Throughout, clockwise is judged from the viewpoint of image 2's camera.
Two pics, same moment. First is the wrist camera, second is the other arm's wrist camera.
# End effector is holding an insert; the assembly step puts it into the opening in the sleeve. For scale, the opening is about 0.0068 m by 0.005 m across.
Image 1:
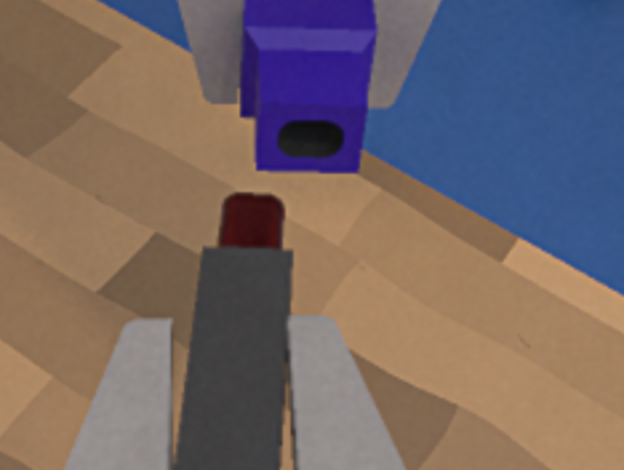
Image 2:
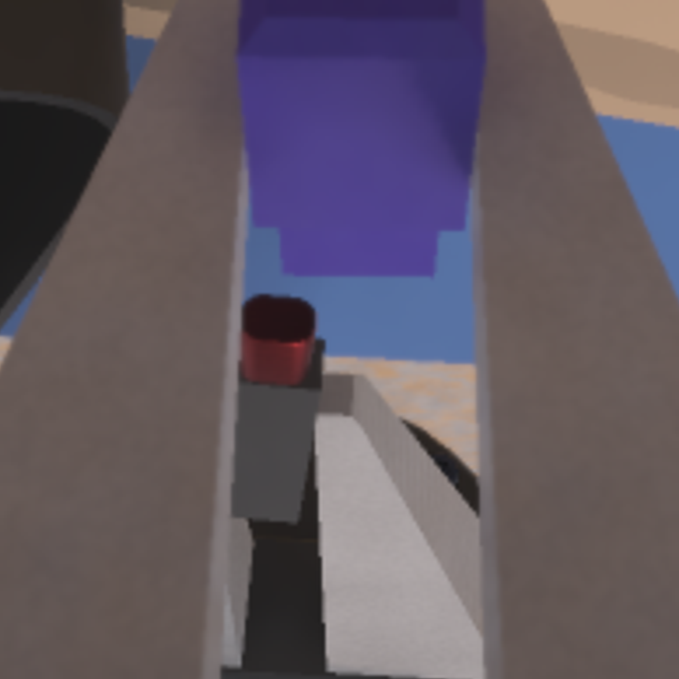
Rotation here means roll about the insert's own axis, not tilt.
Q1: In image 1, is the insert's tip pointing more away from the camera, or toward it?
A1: away
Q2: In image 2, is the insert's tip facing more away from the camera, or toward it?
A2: toward
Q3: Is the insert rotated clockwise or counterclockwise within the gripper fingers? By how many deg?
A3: 0°
